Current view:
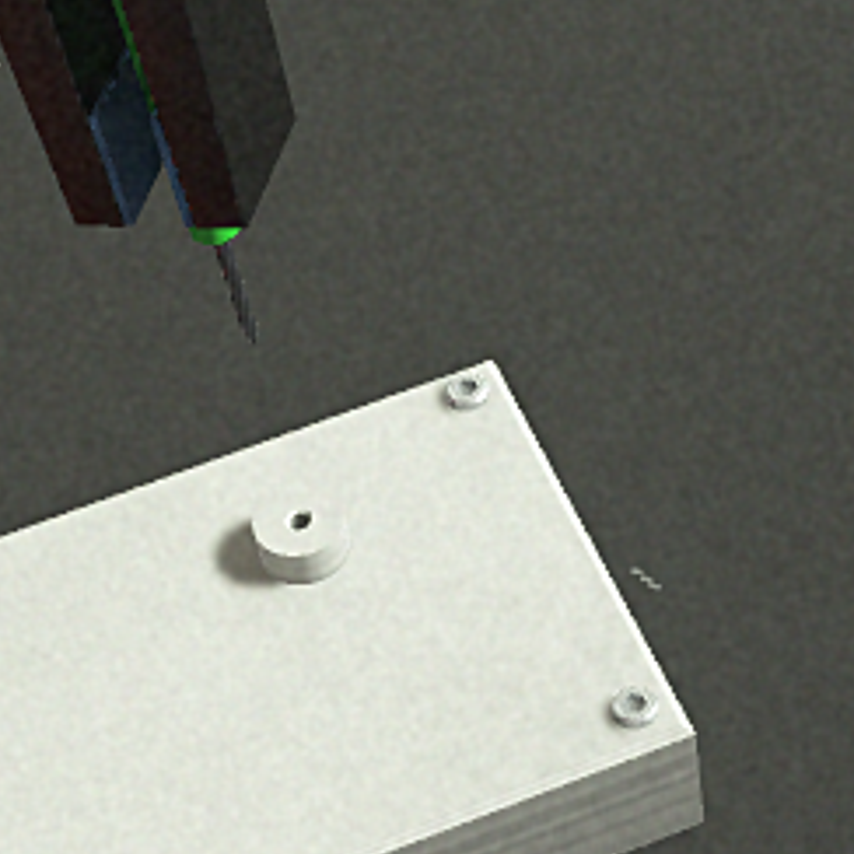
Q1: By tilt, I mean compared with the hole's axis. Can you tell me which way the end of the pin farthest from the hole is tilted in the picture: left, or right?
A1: Left
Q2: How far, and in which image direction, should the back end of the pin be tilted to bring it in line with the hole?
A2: 4° to the right
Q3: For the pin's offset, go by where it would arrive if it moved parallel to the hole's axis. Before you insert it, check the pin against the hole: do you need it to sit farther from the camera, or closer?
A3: Farther
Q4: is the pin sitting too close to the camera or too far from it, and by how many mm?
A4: too close to the camera, 3 mm
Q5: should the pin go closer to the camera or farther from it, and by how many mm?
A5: farther from the camera, 3 mm
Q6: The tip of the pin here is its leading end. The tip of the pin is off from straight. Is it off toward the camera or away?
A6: toward
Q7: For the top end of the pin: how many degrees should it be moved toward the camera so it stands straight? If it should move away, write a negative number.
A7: +7°
